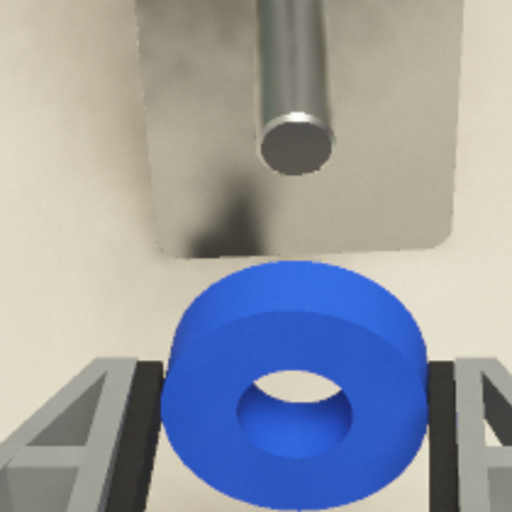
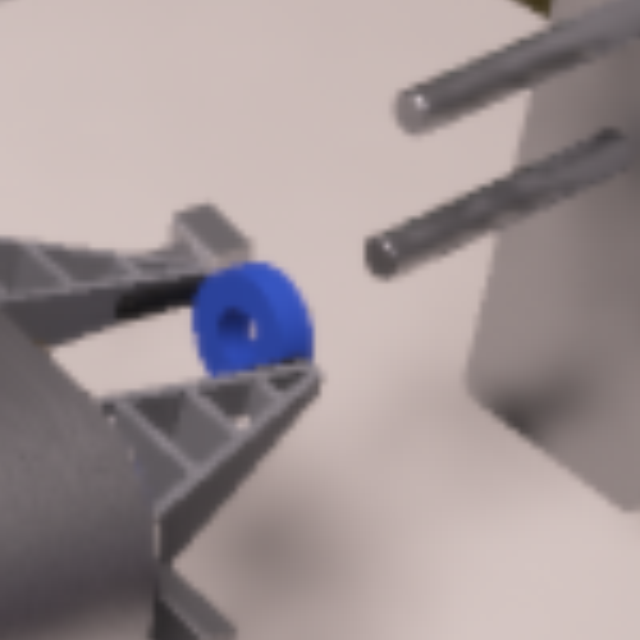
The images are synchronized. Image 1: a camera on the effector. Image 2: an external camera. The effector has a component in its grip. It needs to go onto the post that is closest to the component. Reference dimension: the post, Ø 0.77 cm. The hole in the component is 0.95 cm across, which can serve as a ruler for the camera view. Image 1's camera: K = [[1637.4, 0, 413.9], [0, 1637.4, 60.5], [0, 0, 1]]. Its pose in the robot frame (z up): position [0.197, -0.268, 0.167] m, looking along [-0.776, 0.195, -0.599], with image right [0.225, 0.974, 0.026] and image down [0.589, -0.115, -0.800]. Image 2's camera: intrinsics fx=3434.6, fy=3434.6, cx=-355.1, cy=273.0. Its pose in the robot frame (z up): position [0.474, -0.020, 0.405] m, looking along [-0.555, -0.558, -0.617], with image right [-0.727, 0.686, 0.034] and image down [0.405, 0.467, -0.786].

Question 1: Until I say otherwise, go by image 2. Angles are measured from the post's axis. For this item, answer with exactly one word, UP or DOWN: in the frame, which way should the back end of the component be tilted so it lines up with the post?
DOWN

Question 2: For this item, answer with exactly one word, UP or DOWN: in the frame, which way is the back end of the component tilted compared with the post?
UP

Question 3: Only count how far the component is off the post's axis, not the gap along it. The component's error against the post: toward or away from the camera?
Away

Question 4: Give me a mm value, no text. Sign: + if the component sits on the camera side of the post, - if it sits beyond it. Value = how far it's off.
-3.6

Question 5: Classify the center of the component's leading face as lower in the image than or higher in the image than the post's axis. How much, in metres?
lower, 0.0025 m

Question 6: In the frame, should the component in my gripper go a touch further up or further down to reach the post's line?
up

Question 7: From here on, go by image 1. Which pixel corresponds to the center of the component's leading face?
[299, 360]

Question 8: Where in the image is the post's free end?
[296, 148]

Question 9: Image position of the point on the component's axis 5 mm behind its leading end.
[296, 401]

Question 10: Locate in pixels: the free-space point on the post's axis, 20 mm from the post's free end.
[303, 299]

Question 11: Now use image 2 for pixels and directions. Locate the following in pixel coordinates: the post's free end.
[378, 260]

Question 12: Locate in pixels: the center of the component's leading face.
[269, 328]

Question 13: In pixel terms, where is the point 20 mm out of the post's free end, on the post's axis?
[288, 302]

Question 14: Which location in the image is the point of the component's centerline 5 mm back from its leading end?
[245, 334]

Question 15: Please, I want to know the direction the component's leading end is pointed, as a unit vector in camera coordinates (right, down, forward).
[0.86, -0.20, 0.48]

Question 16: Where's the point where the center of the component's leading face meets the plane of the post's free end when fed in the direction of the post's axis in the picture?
[372, 279]

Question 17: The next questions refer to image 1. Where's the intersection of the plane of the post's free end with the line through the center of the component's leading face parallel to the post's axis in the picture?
[292, 183]

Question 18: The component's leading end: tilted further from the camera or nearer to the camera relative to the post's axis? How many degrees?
further, 6.3°

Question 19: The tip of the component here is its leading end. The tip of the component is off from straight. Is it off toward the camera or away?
away
